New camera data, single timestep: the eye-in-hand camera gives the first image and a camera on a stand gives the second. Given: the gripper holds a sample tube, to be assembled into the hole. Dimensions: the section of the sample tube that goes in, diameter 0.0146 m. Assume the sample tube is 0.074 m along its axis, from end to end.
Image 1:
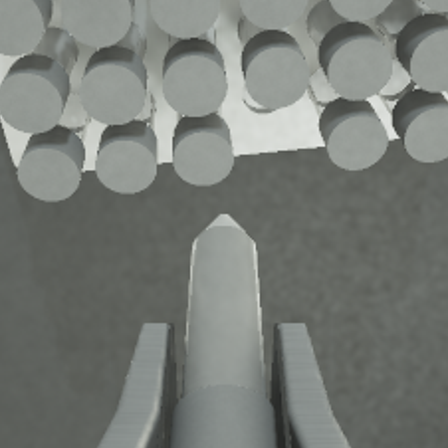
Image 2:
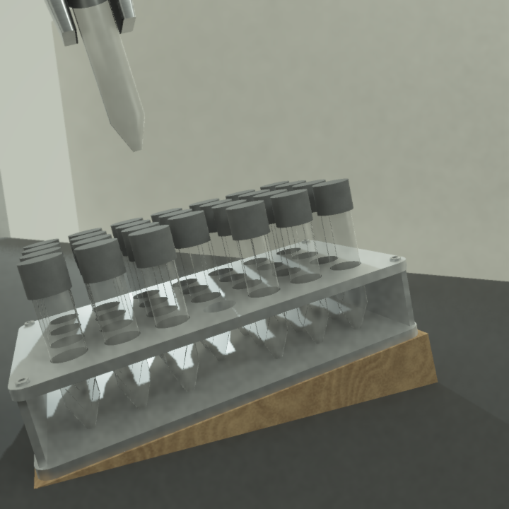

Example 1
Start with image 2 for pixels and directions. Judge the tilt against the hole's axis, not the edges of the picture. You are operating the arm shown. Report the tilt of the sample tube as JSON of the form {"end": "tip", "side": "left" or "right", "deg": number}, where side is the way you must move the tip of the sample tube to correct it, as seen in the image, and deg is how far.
{"end": "tip", "side": "left", "deg": 3}

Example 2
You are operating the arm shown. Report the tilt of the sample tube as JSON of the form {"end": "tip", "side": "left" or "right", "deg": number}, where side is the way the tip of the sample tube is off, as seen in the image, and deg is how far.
{"end": "tip", "side": "right", "deg": 3}

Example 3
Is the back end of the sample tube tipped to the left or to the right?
left

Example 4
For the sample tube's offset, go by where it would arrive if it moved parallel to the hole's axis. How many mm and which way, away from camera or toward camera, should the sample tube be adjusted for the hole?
2.9 mm away from the camera.

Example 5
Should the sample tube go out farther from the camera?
Yes

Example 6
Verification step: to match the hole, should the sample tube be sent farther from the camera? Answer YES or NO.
YES

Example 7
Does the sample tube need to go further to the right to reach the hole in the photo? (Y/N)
Y
